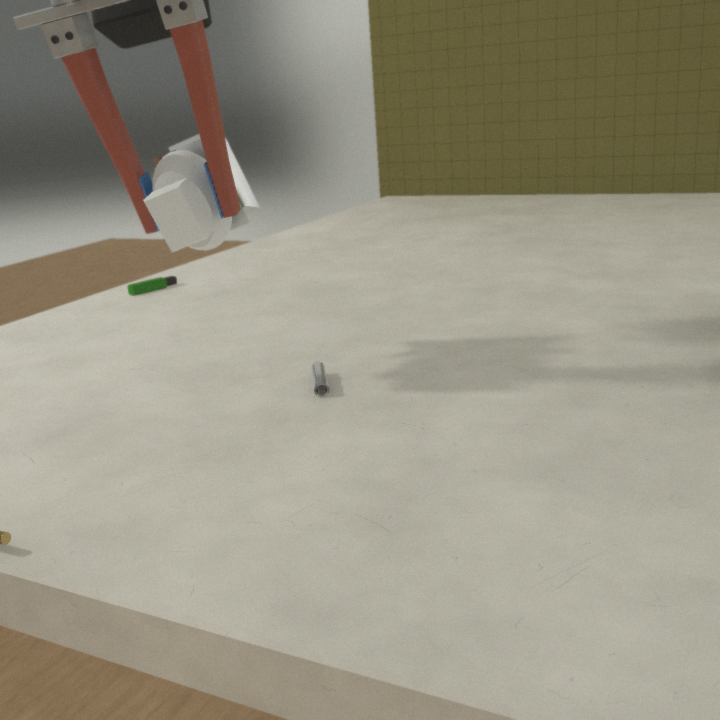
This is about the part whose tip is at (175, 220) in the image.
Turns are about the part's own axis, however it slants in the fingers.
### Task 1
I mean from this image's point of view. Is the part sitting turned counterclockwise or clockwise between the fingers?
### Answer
Counterclockwise
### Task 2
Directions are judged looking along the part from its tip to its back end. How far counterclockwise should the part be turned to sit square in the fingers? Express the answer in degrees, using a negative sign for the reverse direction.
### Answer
-10
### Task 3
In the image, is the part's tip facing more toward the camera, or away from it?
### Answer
Toward
